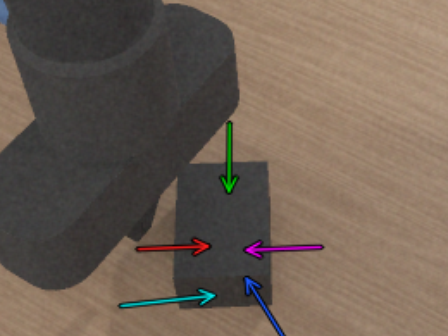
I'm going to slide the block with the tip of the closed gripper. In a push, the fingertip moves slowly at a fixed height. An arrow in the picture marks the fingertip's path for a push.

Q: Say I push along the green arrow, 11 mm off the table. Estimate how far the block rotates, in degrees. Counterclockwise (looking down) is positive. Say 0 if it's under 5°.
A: 0
